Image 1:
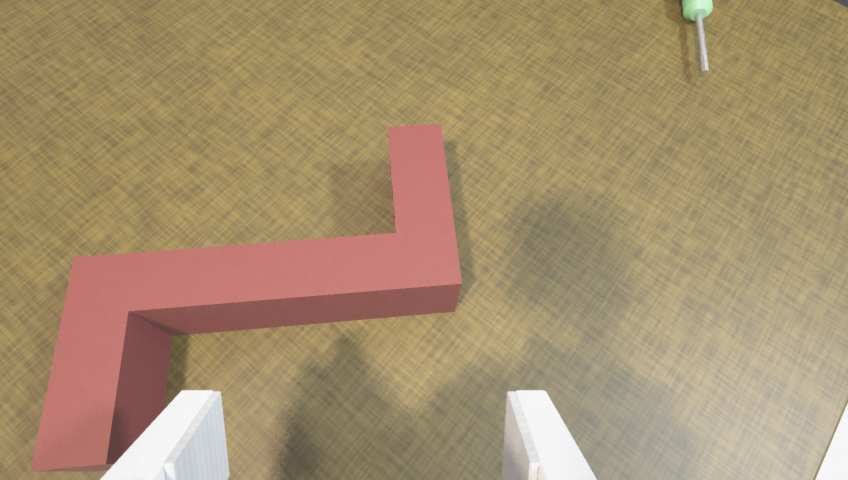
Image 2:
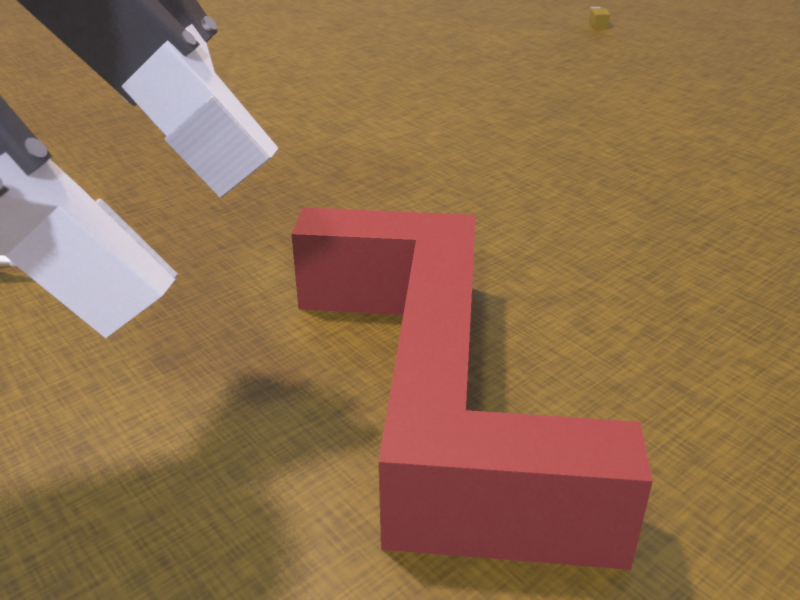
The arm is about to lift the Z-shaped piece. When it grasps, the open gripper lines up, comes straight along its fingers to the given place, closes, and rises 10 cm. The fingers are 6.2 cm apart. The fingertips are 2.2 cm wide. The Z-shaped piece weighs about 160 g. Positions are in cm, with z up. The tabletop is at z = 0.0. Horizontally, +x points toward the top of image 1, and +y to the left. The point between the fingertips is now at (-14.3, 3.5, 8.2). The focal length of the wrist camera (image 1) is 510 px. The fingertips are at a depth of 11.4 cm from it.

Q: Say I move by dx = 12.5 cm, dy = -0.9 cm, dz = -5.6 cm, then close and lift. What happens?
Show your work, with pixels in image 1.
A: Open fingertips: (337, 127) and (483, 129)
Their height above the table: 2.6 cm
Way in: clear.
The fingers overlap it by 2.1 cm from their tips.
Width at the pads: 2.2 cm
Once gripped, the pads press on it head-on.
Weight: about 160 g
Center of mass: (279, 286)
The pads can hold that.
Answer: It's held firmly, and lifts cleanly.

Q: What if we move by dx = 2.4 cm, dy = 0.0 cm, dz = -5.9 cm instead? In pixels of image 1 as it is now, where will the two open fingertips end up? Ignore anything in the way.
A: (292, 371) and (471, 371)

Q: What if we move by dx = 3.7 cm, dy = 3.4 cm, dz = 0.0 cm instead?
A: (112, 277) and (360, 279)

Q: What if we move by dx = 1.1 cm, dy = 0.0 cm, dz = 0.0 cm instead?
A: (232, 384) and (500, 384)

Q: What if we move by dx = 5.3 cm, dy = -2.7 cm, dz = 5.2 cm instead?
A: (331, 88) and (685, 94)

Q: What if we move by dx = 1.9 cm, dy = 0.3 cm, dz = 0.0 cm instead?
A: (225, 349) and (486, 350)

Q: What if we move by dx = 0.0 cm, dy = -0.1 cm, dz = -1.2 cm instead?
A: (245, 437) and (498, 436)
